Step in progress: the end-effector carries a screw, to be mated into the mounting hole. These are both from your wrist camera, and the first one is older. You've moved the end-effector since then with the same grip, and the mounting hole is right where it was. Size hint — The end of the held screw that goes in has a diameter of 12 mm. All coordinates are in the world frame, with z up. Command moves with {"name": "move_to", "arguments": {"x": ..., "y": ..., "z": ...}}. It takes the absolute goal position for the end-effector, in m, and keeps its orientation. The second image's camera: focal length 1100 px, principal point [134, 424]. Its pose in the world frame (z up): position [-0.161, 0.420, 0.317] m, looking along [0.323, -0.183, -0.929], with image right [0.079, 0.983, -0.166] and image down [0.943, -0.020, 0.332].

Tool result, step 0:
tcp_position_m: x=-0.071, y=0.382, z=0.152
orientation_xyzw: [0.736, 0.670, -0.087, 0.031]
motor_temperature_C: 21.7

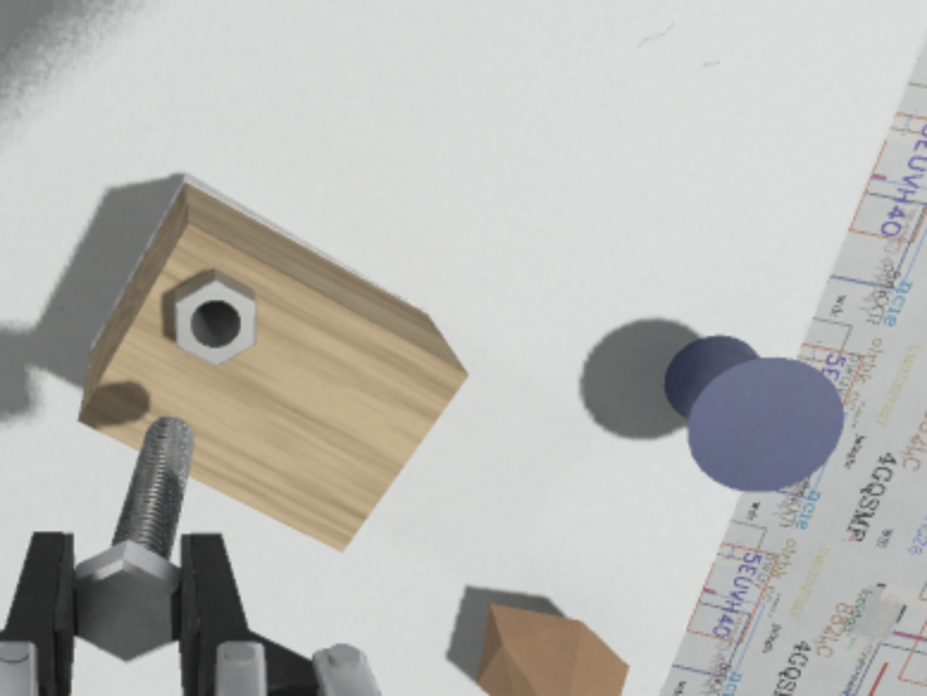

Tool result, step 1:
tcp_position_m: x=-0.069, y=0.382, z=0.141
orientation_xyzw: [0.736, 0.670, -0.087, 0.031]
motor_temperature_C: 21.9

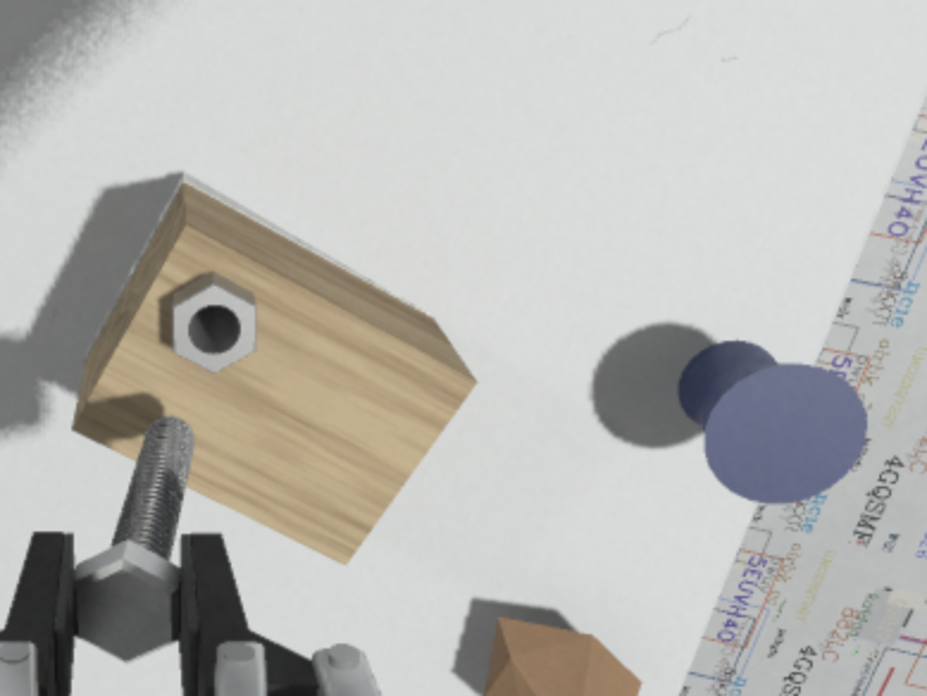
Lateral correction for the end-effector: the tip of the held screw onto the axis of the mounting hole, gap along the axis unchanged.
{"name": "move_to", "arguments": {"x": -0.092, "y": 0.394, "z": 0.141}}
